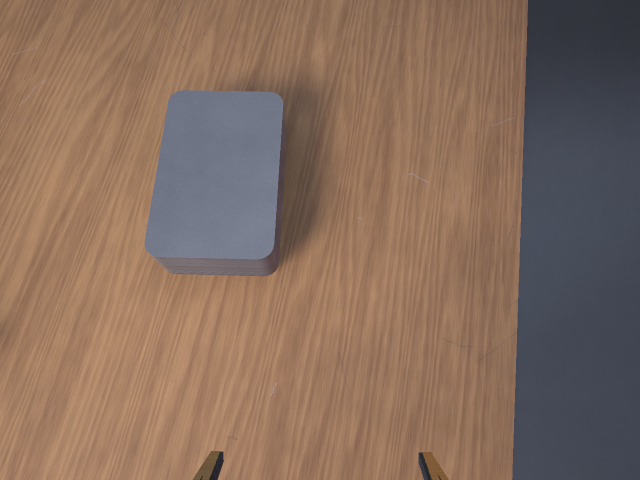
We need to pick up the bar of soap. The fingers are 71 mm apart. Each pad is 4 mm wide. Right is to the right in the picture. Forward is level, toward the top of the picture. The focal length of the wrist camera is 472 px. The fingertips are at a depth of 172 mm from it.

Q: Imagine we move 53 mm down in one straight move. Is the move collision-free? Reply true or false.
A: false
